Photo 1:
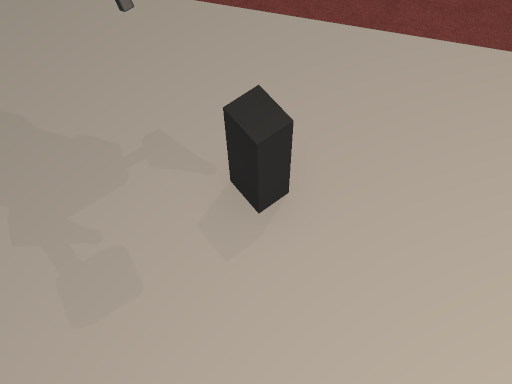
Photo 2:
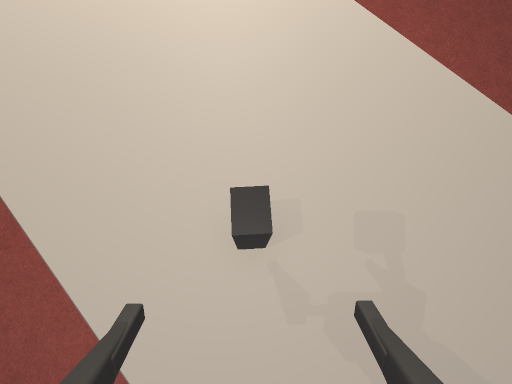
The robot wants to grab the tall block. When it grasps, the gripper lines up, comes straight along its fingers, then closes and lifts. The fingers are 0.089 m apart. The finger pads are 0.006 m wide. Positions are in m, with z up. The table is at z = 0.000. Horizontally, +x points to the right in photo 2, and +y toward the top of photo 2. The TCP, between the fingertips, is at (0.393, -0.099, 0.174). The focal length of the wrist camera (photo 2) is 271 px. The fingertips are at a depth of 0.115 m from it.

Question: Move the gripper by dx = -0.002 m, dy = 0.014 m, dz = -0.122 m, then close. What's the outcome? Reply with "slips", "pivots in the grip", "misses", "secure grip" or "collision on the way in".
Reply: misses
